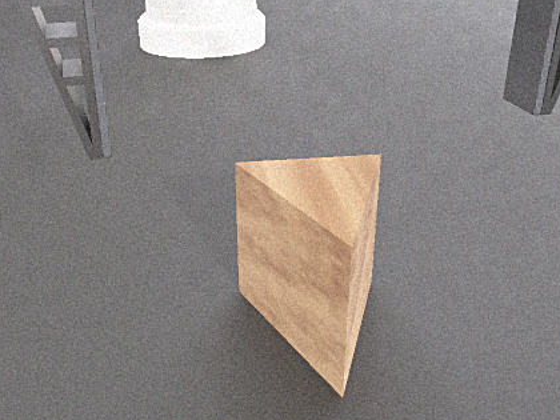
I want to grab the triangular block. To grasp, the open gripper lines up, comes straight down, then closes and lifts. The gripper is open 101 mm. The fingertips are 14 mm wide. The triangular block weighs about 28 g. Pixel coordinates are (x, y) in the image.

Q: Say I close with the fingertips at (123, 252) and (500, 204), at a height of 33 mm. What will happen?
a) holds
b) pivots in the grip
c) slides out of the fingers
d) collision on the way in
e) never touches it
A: a
